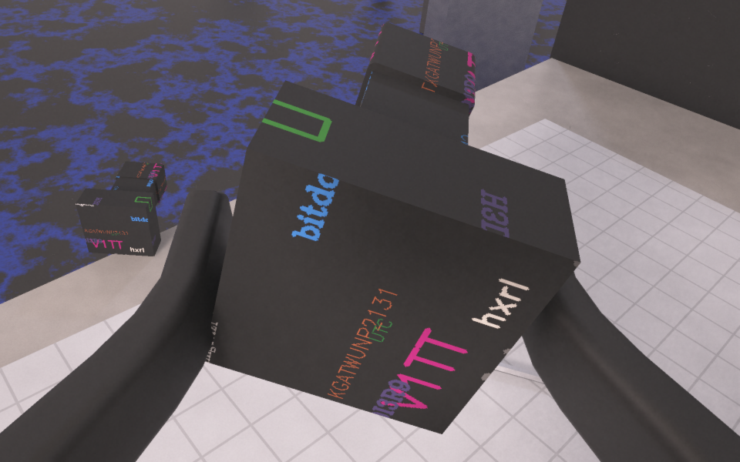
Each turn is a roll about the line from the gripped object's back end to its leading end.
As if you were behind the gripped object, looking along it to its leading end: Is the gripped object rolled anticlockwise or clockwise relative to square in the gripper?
Clockwise

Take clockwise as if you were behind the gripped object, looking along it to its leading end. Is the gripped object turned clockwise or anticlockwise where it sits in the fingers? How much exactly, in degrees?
17° clockwise
